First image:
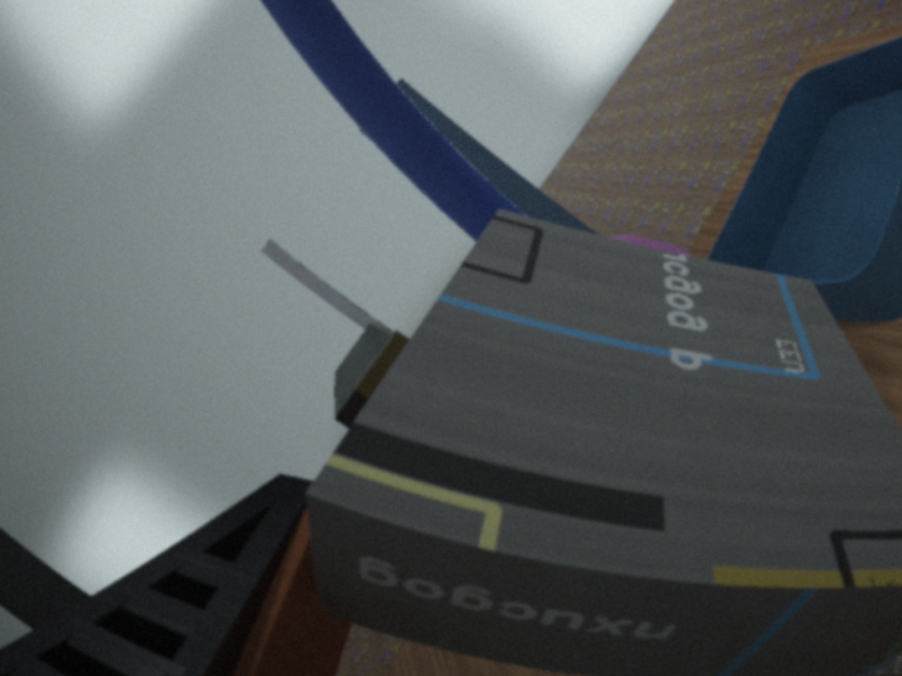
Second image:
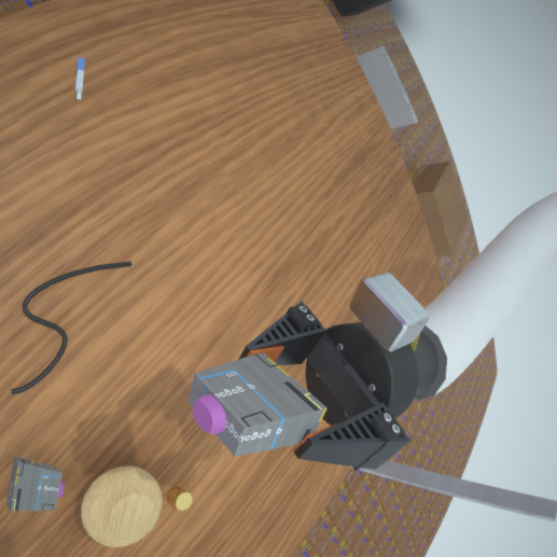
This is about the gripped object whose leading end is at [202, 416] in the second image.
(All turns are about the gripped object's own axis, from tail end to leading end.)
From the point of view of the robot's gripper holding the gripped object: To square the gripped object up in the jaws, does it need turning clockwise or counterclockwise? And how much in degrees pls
counterclockwise, 16°
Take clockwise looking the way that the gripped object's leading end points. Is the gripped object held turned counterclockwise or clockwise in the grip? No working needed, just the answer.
clockwise
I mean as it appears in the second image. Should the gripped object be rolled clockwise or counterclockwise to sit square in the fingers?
clockwise
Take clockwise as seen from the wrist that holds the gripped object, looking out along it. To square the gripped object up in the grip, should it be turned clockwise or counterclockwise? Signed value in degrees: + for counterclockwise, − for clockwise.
16
